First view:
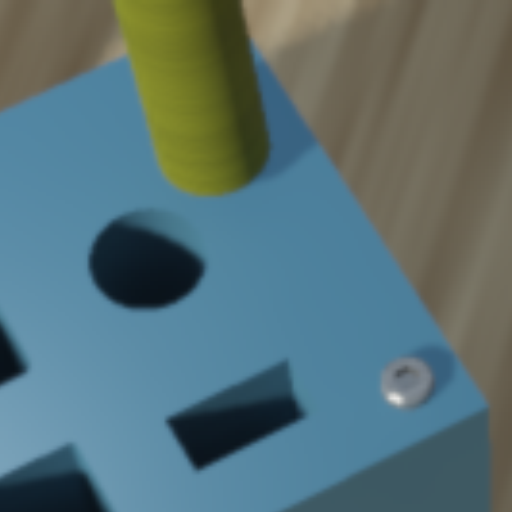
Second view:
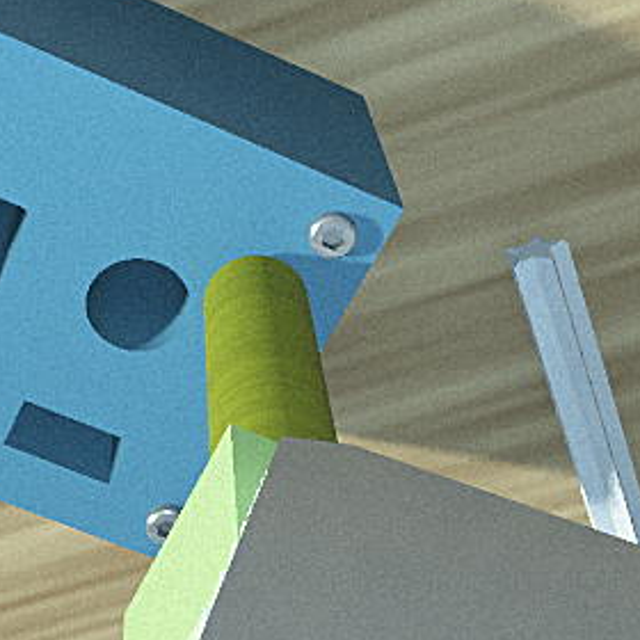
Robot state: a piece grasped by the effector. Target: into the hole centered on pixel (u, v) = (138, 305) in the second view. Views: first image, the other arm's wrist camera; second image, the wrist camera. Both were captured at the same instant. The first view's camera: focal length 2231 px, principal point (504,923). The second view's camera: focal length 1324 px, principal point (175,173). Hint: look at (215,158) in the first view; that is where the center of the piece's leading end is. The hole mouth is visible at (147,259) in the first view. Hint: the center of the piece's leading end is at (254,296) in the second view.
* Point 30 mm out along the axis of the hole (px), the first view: (90,40)
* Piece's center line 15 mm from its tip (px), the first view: (189,47)
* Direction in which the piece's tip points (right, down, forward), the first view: [0.04, 0.34, 0.94]
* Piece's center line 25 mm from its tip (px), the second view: (270,423)
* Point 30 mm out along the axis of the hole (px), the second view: (126,477)
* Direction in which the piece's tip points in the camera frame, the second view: [0.00, -0.36, 0.93]
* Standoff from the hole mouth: 1 mm
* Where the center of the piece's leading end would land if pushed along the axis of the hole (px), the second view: (254,294)
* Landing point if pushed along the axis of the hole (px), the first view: (216,161)
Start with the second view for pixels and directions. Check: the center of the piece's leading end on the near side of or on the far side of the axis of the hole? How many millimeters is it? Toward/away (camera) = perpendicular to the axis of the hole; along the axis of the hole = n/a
Near side, 1 mm
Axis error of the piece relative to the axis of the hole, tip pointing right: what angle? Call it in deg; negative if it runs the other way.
0
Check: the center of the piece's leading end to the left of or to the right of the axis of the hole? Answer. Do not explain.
Right
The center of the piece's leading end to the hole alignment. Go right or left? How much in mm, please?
Left, 12 mm
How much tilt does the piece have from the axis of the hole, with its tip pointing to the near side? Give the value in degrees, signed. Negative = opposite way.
-2
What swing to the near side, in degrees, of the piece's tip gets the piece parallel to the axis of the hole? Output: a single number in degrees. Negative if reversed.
+2
